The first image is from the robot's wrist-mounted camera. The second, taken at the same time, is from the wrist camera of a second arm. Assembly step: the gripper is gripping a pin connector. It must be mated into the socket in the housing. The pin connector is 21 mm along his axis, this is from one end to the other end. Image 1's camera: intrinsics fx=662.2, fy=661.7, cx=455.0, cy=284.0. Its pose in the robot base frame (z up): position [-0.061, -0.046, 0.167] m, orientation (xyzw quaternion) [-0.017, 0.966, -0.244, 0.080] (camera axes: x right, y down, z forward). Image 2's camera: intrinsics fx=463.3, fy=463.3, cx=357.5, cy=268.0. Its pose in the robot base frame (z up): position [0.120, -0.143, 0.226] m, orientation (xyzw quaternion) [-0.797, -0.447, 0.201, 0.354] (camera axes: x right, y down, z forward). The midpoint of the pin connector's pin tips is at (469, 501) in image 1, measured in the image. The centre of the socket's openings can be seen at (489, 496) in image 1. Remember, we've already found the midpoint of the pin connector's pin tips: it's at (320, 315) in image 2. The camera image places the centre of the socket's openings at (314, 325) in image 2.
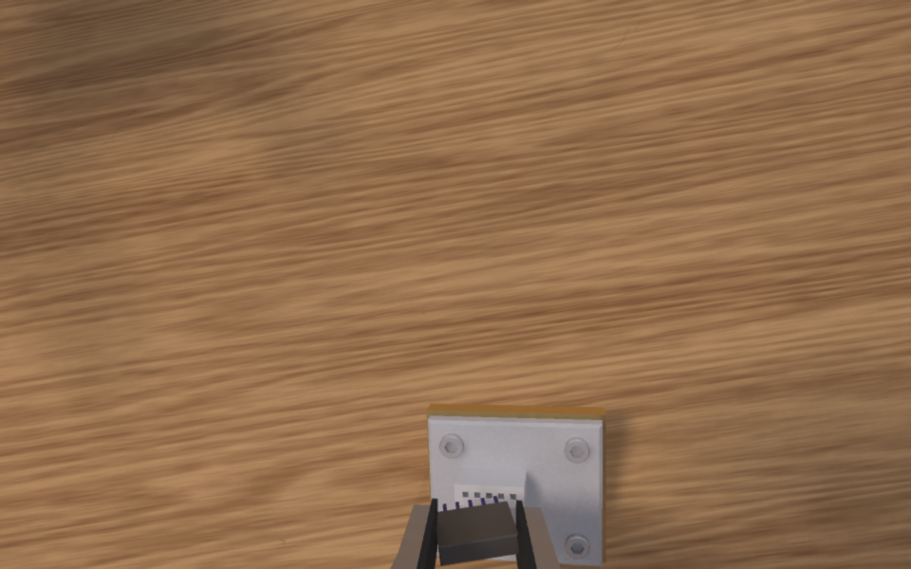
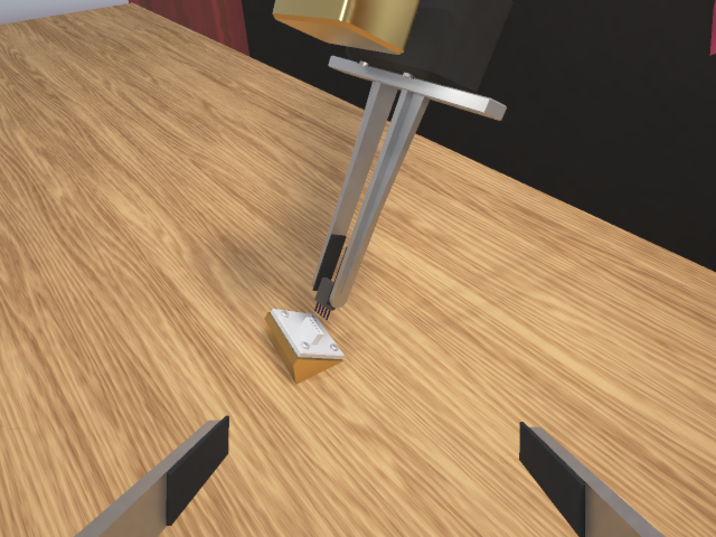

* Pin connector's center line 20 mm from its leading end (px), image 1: (479, 549)
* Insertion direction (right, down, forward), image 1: [0.16, -0.16, 0.97]
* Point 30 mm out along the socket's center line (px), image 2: (341, 284)
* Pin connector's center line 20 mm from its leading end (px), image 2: (332, 283)
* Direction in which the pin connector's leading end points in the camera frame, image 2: [-0.34, 0.92, 0.21]
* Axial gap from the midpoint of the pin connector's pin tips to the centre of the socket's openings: 9.4 mm
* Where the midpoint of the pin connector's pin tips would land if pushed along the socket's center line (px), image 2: (312, 328)
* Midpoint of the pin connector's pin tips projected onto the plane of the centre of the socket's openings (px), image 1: (476, 480)
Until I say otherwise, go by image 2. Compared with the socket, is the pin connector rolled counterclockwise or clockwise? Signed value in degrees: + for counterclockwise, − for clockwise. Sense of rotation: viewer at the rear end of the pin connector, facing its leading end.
6
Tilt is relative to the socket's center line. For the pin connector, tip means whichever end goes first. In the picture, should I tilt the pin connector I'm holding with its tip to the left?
Yes
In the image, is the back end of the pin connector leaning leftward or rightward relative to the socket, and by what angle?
Leftward, 12°
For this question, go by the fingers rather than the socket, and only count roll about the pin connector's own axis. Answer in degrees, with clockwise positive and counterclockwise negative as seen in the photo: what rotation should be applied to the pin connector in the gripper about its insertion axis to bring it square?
+8°
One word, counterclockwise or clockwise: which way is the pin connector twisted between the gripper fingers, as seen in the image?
counterclockwise
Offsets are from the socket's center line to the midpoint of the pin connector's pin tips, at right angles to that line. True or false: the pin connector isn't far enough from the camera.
True
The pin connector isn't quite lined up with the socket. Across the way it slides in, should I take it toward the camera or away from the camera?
away
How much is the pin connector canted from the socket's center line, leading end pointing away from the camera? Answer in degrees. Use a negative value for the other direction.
-5
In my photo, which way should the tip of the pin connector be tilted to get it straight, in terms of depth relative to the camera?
Away from the camera
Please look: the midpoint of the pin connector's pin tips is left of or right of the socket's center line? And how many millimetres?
Left, 0.3 mm
